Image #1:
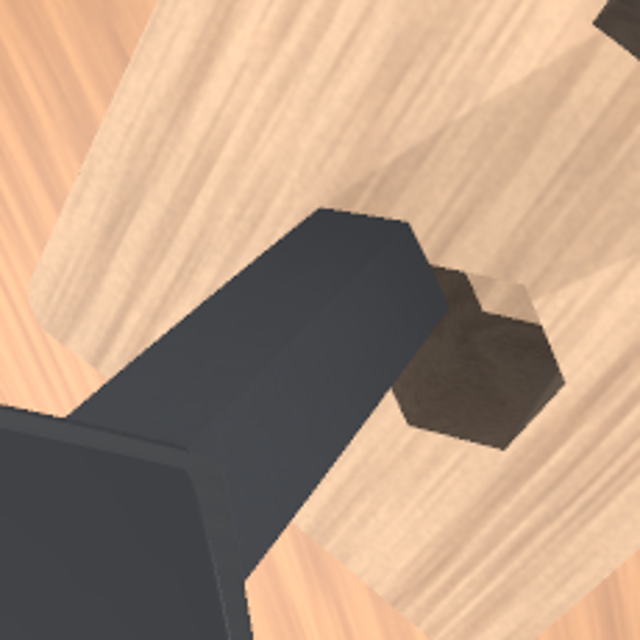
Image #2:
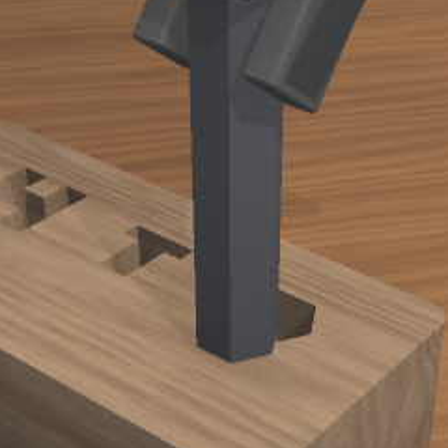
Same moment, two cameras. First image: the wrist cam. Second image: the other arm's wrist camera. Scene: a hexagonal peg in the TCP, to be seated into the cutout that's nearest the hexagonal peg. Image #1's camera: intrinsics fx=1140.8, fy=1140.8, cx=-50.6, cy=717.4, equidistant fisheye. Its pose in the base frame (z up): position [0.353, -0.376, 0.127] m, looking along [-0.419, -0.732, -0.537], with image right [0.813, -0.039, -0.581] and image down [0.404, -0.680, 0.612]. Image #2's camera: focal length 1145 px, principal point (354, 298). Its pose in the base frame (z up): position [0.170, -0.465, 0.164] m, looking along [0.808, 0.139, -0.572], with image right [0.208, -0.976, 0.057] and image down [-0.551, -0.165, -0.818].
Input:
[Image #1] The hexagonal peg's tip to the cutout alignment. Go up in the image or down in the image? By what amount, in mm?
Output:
3 mm down
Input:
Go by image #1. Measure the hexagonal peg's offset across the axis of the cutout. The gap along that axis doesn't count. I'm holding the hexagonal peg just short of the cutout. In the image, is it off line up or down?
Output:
up
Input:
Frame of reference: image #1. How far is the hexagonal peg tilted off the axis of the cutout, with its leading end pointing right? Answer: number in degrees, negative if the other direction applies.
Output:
0
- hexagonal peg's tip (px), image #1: (361, 288)
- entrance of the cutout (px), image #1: (464, 358)
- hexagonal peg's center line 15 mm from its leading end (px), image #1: (299, 354)
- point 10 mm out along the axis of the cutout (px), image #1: (433, 405)
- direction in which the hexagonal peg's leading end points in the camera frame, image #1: [0.58, -0.61, 0.54]
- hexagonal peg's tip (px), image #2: (237, 337)
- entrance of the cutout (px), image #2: (272, 315)
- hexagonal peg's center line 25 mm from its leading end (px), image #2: (237, 219)
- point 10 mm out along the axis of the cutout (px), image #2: (272, 271)
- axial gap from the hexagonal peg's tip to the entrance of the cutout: 1 mm
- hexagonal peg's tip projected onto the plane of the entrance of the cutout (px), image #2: (237, 342)
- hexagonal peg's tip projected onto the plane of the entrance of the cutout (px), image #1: (366, 284)
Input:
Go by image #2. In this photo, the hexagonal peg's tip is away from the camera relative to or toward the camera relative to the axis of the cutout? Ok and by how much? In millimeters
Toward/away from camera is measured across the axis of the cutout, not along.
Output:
8 mm toward
